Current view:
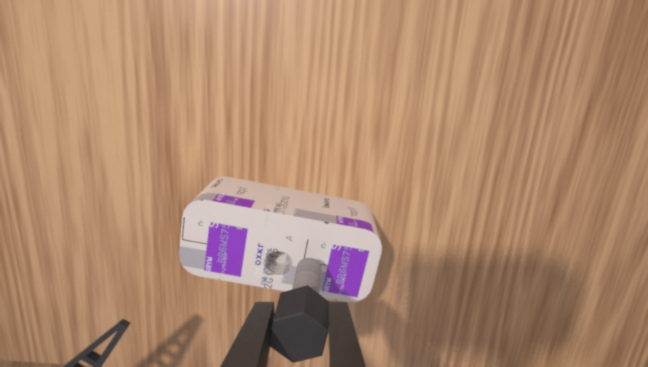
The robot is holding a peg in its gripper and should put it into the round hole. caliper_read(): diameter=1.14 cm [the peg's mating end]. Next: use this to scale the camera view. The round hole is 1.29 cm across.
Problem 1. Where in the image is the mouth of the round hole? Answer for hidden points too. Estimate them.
[278, 264]
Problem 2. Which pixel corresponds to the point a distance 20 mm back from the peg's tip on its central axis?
[305, 294]
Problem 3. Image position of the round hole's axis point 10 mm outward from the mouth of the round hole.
[275, 275]
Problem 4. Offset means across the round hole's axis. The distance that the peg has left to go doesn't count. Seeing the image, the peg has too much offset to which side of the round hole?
The right
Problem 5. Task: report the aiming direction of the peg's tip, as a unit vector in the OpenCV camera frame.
[0.05, -0.31, 0.95]
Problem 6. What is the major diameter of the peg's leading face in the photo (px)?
25
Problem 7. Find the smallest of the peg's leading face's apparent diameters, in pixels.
22
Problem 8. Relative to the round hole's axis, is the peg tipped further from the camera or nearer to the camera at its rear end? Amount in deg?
1 degree further
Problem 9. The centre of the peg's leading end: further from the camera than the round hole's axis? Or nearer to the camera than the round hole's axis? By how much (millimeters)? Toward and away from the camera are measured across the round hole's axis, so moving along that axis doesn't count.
5.6 mm nearer
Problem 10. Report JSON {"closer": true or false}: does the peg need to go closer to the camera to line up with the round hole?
{"closer": false}
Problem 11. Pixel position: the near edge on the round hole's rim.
[280, 252]
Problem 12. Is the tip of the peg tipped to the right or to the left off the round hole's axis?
right
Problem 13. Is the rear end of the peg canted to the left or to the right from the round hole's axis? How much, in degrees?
2 degrees left
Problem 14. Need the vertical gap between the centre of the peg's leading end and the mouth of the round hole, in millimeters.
9.1
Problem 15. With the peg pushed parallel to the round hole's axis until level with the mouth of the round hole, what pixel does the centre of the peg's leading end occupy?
[310, 258]
